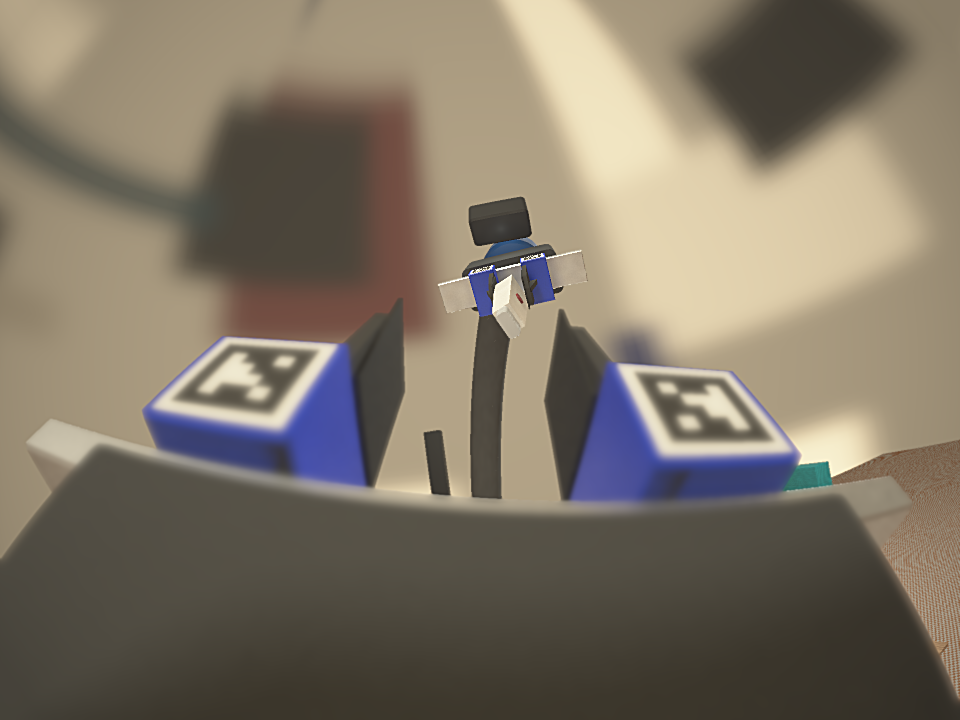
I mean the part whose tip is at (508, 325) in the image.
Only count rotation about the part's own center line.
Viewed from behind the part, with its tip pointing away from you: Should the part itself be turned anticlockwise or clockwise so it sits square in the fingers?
Anticlockwise

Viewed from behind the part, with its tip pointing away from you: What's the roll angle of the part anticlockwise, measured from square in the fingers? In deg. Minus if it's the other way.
-19.9

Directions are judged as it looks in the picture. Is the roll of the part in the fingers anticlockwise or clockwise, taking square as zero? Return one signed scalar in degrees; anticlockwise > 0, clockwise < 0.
19.9
